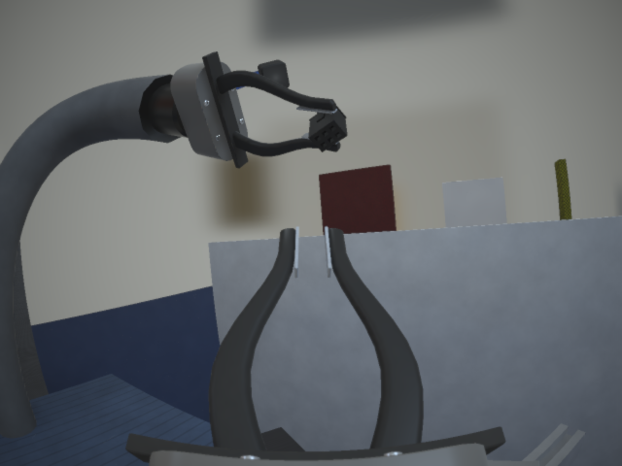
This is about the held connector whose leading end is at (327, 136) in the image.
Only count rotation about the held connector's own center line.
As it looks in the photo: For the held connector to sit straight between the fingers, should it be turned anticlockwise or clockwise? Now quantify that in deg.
31.6° clockwise
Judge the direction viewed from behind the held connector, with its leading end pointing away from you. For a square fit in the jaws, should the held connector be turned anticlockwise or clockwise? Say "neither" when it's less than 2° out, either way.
anticlockwise
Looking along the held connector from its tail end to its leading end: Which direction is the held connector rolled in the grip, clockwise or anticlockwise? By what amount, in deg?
31.6° clockwise
